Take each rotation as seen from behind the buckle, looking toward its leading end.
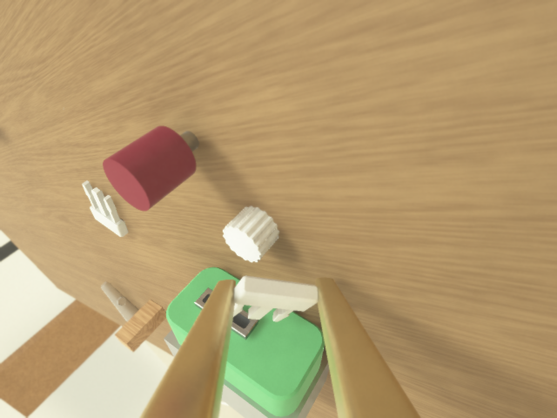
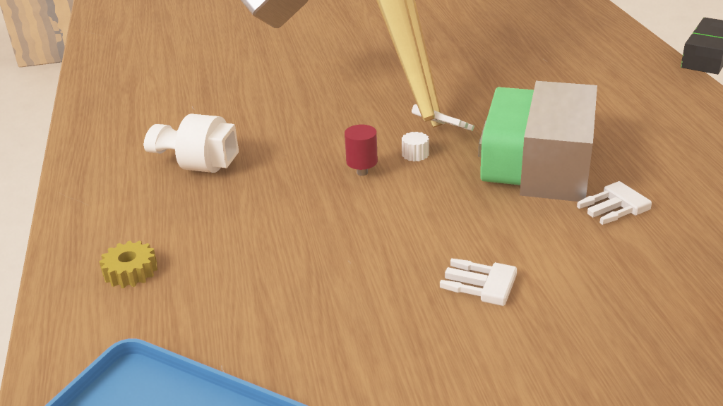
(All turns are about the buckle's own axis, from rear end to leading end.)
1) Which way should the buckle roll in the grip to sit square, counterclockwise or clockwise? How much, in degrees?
Counterclockwise, 2°
